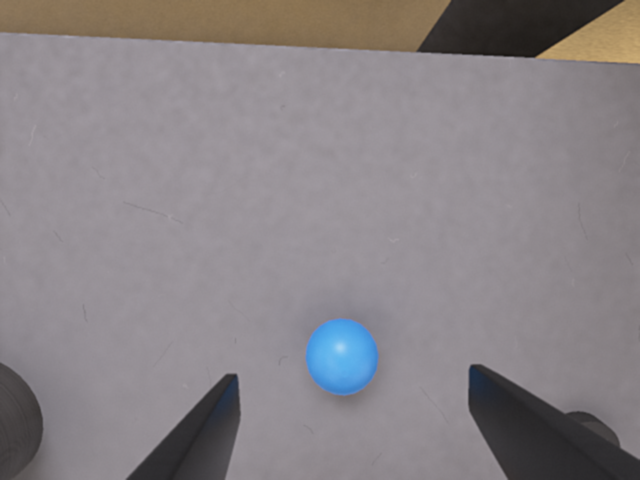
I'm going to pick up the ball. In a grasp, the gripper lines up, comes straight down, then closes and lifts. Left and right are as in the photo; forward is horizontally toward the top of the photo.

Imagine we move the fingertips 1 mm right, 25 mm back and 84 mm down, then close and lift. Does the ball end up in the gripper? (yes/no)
yes

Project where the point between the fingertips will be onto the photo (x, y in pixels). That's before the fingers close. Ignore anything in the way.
[338, 351]

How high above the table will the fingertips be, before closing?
26 mm

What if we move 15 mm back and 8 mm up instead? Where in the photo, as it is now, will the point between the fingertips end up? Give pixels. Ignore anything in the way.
[356, 450]

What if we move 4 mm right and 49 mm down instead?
[352, 333]

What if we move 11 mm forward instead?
[353, 360]
